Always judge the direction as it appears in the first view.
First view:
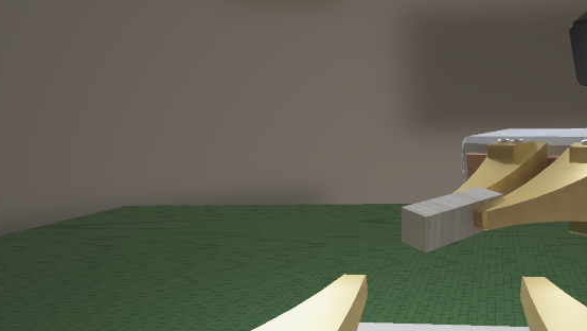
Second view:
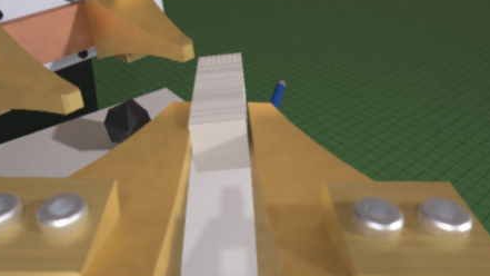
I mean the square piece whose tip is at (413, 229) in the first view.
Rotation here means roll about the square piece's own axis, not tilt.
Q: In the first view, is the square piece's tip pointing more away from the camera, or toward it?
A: toward

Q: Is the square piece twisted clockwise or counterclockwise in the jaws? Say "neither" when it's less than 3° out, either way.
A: clockwise

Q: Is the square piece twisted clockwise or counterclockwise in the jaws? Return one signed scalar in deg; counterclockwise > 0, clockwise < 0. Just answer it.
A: -7.4
